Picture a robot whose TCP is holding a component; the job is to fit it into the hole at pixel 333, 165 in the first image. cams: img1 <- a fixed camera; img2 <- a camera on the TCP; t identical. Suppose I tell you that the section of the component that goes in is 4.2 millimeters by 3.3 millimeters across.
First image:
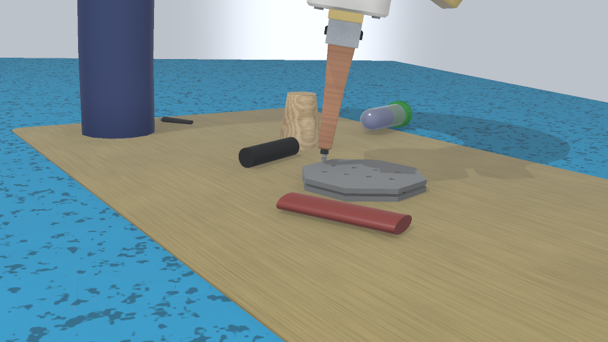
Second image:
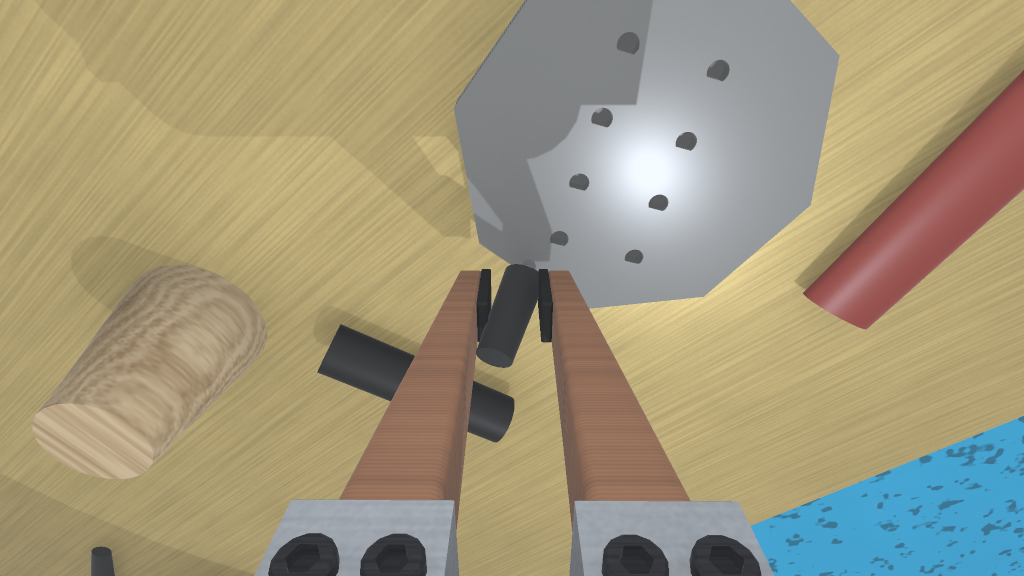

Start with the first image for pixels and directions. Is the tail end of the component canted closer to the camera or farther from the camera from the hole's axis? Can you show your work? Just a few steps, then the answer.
If it were straight, the component would be seen about 77° from end-on
It's seen about 88° from end-on
Its tail end leans 88 - 77 = 11° farther from the camera, so its tip points closer to the camera
Final answer: farther
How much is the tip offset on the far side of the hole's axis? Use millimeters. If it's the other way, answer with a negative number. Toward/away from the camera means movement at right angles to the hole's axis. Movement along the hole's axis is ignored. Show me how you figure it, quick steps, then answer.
The first image: tip at (323, 161), hole at (333, 165)
The second image: tip at (528, 266), hole at (559, 239)
Let g be the gap along the axis, d the offset away from the first image's camera, and s the offset to the right in the first image
s ≈ -7.2 mm
In the first image it looks 2.9 mm out along the axis: 0.97 g + 0.23 d = 2.9
In the second image it looks -9.0 mm across the axis (right is positive): -0.99 d + 0.15 s = -9.0
Solving: g = 1.1 mm, d = 8.0 mm
Final answer: +8.0
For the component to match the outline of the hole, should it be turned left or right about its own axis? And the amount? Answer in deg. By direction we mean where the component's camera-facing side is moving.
0 degrees
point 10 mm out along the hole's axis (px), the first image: (333, 152)
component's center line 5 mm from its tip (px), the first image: (324, 154)
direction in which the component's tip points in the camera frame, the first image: [-0.09, 0.99, 0.05]
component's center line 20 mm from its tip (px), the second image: (513, 305)
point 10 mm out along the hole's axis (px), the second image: (562, 258)
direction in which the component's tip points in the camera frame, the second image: [0.20, -0.49, 0.85]
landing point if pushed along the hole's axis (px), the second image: (528, 264)
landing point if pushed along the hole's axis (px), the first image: (323, 162)
